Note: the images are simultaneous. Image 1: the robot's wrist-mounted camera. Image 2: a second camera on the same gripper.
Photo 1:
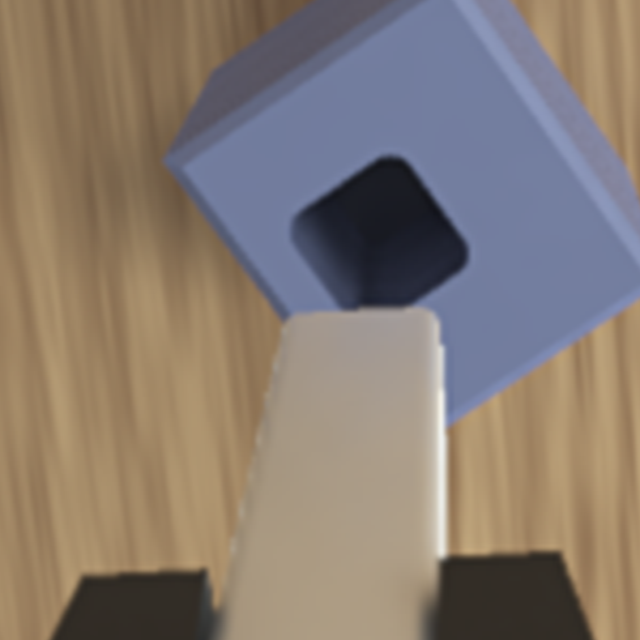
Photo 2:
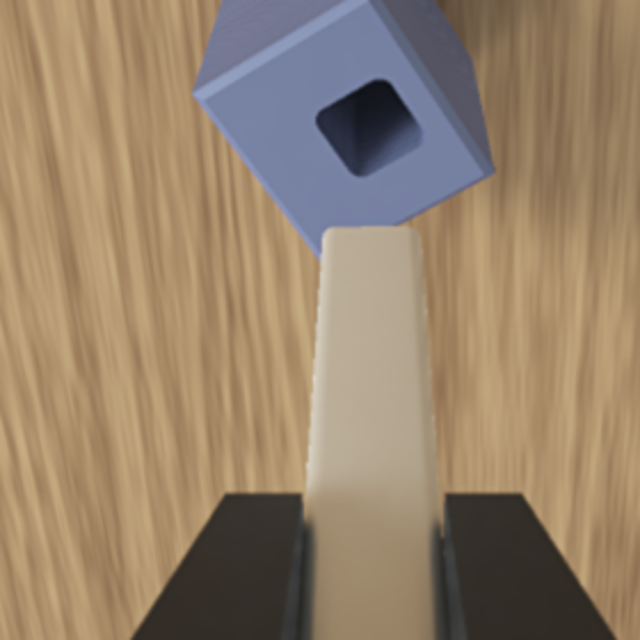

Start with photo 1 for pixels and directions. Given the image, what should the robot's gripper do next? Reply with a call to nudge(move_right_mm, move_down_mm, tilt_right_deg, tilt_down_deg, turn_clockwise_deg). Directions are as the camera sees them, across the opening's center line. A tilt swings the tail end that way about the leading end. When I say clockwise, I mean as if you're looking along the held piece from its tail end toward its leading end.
nudge(0.1, -0.4, 0, 0, -32)

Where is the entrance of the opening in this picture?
[379, 242]

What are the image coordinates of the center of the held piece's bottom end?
[364, 385]

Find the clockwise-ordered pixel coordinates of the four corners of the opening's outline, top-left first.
[278, 225], [396, 144], [479, 260], [361, 339]

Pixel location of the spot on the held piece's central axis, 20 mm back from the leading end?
[353, 484]

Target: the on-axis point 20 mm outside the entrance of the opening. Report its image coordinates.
[372, 305]

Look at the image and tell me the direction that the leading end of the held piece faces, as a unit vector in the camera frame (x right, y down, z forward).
[-0.04, -0.21, 0.98]

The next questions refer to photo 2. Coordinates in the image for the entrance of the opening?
[370, 128]

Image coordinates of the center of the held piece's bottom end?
[371, 268]

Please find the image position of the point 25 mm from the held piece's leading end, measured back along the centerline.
[372, 403]

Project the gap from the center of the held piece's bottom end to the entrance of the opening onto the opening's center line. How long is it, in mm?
39.0 mm

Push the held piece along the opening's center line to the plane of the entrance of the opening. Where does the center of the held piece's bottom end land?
[370, 126]

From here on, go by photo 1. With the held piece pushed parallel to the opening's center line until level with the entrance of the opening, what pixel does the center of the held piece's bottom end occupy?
[378, 247]

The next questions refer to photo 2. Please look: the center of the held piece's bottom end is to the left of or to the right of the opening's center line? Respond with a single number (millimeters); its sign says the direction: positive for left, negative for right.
-0.1
